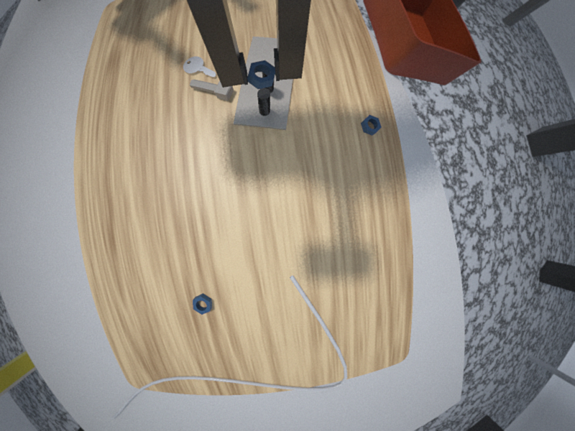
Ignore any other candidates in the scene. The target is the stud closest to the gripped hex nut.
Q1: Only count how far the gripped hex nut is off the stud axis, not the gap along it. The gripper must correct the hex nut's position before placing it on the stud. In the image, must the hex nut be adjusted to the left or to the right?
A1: To the right
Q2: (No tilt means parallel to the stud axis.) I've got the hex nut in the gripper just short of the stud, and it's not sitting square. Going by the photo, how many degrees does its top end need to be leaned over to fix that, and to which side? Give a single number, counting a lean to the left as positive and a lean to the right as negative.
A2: 10°
